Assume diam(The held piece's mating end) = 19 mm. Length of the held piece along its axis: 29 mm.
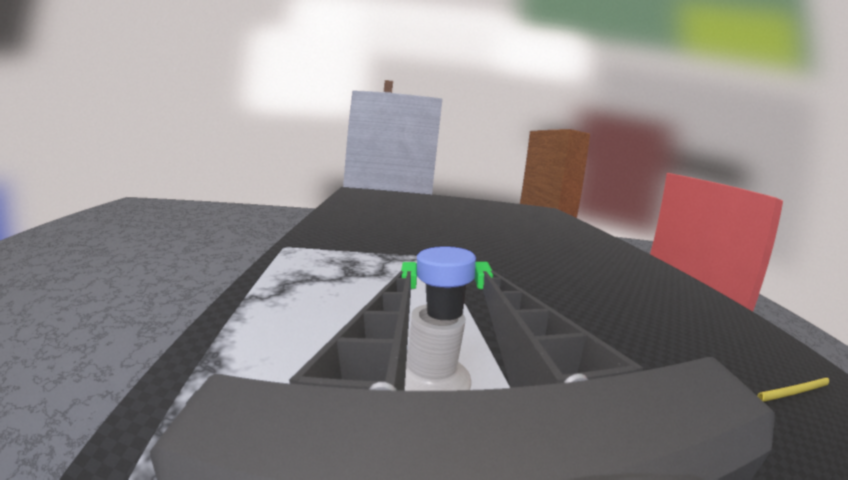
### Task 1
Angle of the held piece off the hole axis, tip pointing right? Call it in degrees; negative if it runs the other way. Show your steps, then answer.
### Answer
Tip at [445, 312]
20 mm back along its center line: [446, 273]
If it were straight, that would be at [450, 273]
The difference has a component of 4.6 px left
At about 2.18 px/mm, that's 4.6 / 2.18 = 2.1 mm
Its top leans asin(2.1 / 20) = 6° that way, so its tip points right
=> 6
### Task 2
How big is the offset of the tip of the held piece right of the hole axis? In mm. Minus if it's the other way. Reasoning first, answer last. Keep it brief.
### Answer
Tip at [445, 312], hole at [438, 315]
Gap along the axis ≈ 2.2 mm
Pushed straight in, it lands at [444, 316]
Its miss has a component of 5.6 px right
Scale that way ≈ 2.08 px/mm
Offset = 5.6 / 2.08 = 2.7 mm
=> 2.7
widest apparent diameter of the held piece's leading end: 36 px
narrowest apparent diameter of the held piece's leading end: 16 px
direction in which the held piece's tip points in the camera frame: [0.00, 0.97, 0.26]
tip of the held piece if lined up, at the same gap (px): [439, 311]
